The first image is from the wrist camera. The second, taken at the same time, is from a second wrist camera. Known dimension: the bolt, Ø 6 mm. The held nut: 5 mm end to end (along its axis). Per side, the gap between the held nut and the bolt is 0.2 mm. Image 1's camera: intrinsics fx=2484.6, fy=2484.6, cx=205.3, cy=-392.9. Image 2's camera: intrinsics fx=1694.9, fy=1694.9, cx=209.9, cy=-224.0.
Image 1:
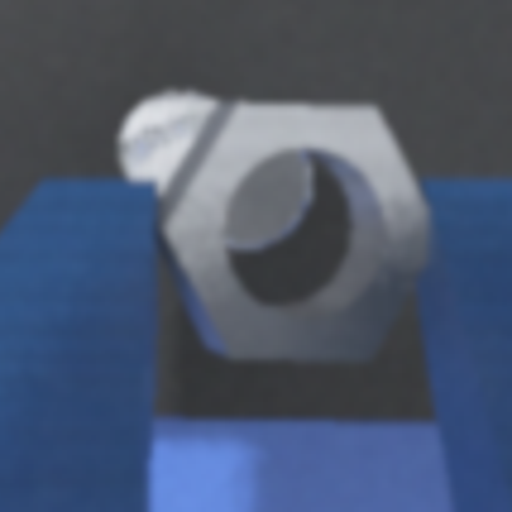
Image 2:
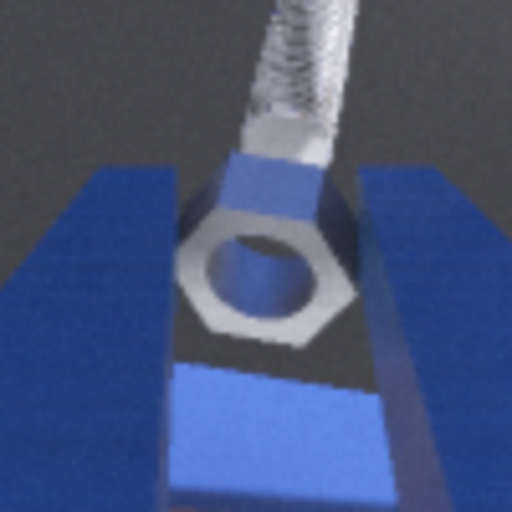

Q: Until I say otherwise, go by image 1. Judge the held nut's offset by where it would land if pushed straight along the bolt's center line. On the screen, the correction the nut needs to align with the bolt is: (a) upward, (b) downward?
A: (a) upward
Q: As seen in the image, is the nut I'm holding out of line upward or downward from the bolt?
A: downward
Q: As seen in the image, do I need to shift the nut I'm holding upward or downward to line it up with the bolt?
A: upward
